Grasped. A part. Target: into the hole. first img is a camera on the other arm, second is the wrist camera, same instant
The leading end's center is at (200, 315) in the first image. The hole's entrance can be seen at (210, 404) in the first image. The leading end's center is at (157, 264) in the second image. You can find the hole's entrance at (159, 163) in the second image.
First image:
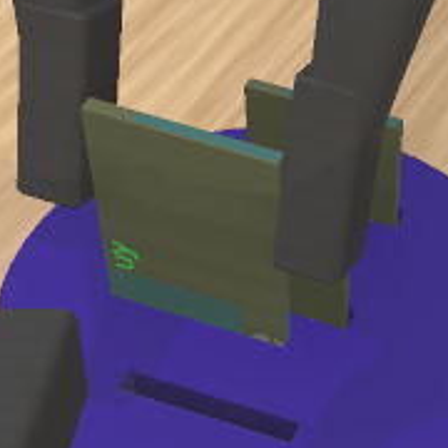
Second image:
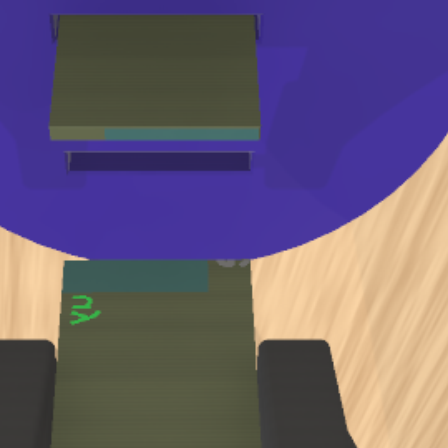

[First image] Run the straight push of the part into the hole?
Yes. It's lined up and straight, so guide it straight in.
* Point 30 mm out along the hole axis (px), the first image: (194, 257)
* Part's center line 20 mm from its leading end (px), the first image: (189, 205)
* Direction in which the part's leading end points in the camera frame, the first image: [-0.05, 0.59, 0.80]
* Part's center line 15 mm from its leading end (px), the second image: (156, 355)
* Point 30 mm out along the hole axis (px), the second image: (157, 329)
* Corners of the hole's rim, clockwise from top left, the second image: (67, 153), (251, 153), (250, 172), (69, 172)
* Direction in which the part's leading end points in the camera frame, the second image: [-0.01, -0.82, 0.58]
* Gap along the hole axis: 19.0 mm
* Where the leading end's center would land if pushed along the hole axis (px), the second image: (158, 163)
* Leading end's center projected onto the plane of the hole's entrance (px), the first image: (209, 404)
